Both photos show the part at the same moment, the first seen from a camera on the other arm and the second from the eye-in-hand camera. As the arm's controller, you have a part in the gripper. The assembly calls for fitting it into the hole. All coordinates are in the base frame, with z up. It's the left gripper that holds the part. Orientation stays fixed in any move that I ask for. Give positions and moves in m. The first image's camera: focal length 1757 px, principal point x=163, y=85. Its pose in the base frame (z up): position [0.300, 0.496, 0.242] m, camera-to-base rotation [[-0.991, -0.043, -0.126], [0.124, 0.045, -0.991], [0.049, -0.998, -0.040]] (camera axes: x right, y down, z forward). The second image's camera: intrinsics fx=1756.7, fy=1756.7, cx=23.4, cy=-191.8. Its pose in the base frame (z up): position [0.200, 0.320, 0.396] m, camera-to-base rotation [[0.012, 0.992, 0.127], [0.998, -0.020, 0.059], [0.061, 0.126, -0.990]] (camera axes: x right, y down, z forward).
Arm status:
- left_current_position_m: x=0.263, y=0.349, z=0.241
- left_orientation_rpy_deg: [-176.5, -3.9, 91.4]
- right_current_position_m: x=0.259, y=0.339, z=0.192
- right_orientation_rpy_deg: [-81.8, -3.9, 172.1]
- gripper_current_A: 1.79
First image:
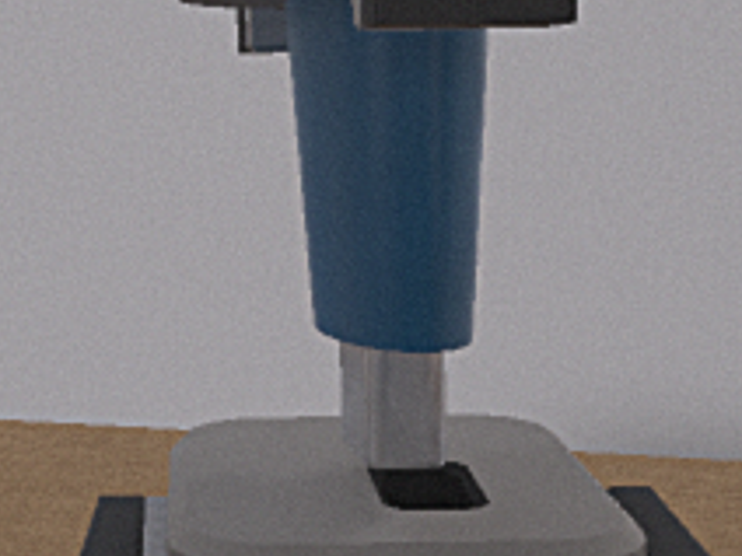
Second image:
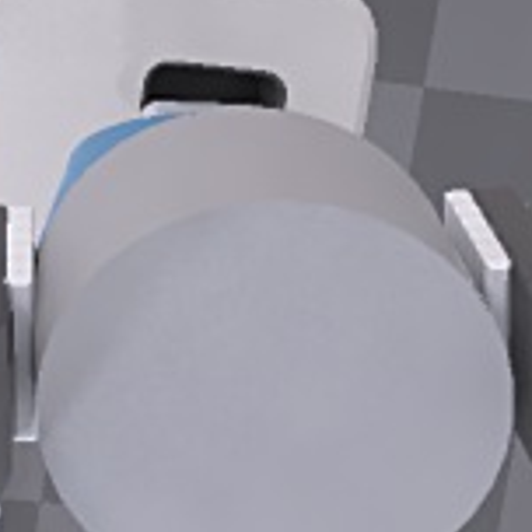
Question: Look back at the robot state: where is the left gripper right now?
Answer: x=0.263, y=0.349, z=0.241
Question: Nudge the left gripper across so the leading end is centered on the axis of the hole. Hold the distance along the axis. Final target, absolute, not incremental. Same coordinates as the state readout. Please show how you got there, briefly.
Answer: Now at x=0.263, y=0.349, z=0.241
Move by x=-0.002, y=0.002, z=0.000
x: 0.263 - 0.002 = 0.261
y: 0.349 + 0.002 = 0.351
z: 0.241 + 0.000 = 0.241
Final answer: x=0.261, y=0.351, z=0.241
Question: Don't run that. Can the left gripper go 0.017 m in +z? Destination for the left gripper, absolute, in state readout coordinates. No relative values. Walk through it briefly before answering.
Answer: Now at x=0.263, y=0.349, z=0.241
Move by x=0.000, y=0.000, z=0.017
x: 0.263 + 0.000 = 0.263
y: 0.349 + 0.000 = 0.349
z: 0.241 + 0.017 = 0.258
Final answer: x=0.263, y=0.349, z=0.258
